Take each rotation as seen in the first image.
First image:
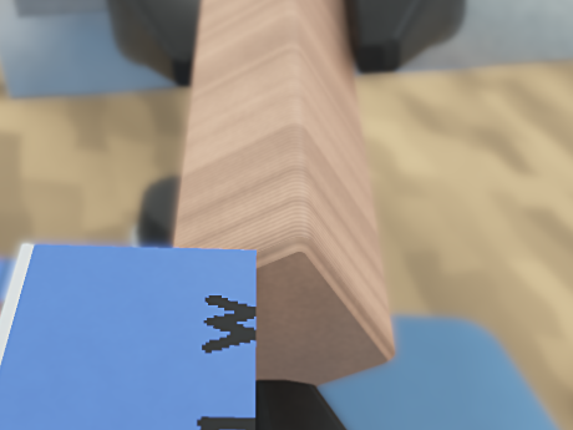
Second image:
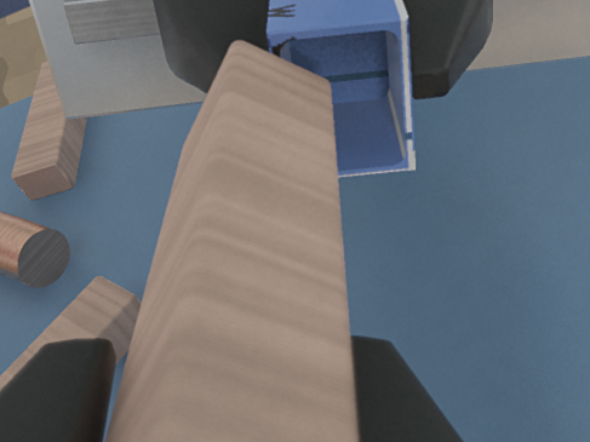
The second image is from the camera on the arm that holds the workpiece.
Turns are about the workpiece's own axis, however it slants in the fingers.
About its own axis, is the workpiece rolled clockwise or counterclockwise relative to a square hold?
counterclockwise

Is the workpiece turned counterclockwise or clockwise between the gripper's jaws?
counterclockwise

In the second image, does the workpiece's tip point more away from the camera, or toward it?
away
